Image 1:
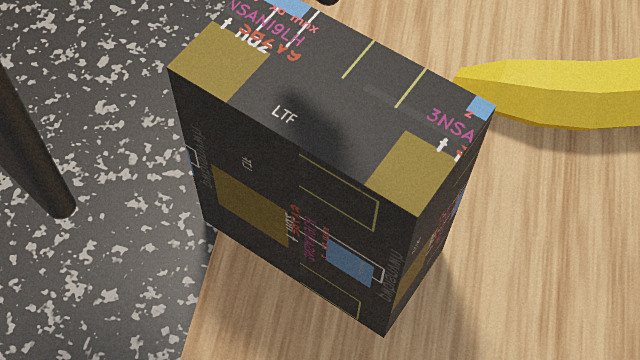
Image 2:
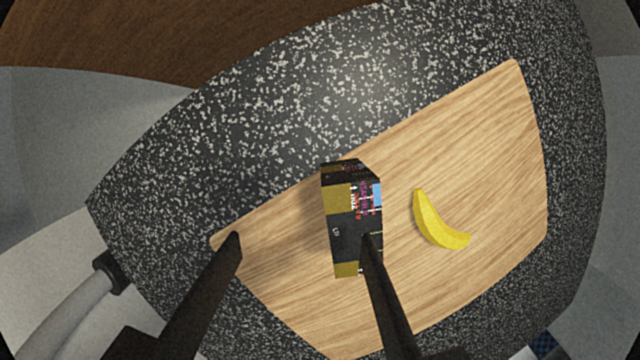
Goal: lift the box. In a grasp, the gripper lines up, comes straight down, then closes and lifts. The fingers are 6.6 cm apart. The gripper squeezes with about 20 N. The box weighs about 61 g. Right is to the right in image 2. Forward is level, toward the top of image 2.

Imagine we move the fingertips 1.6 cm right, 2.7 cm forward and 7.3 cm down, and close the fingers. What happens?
A finger hits the box on the way in.
